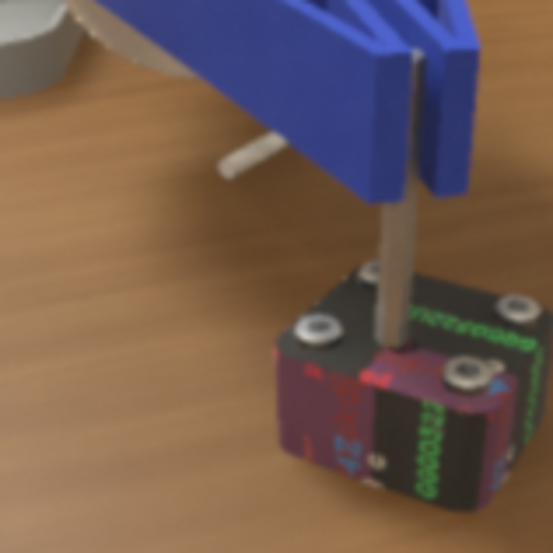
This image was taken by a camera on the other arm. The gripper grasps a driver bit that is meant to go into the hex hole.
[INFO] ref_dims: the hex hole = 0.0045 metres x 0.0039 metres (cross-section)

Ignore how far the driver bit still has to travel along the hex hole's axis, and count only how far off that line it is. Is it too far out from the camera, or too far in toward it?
Too far in toward the camera, 4 mm.
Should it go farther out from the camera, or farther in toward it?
Farther out from the camera, 4 mm.
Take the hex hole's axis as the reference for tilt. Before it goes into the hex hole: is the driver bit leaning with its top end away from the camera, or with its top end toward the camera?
toward
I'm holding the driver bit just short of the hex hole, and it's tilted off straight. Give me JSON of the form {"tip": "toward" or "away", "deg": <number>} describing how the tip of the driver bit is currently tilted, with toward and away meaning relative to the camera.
{"tip": "away", "deg": 4.1}
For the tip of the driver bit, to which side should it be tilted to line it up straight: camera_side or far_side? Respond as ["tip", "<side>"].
["tip", "camera_side"]
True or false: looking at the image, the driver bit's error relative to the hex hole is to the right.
False
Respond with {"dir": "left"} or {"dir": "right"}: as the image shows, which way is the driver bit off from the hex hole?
{"dir": "left"}
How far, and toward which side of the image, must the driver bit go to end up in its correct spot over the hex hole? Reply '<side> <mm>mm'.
right 2mm
